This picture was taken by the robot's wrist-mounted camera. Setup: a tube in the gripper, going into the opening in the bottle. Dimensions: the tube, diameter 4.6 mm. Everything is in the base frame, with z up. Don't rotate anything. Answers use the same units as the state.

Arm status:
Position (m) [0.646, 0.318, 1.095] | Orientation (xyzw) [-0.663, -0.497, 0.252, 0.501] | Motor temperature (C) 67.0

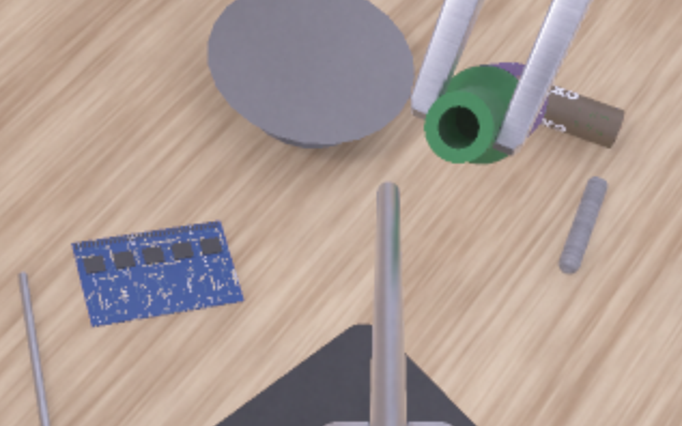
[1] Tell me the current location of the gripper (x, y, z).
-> [0.646, 0.318, 1.095]

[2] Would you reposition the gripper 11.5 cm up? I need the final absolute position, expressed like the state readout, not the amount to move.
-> [0.646, 0.318, 1.210]
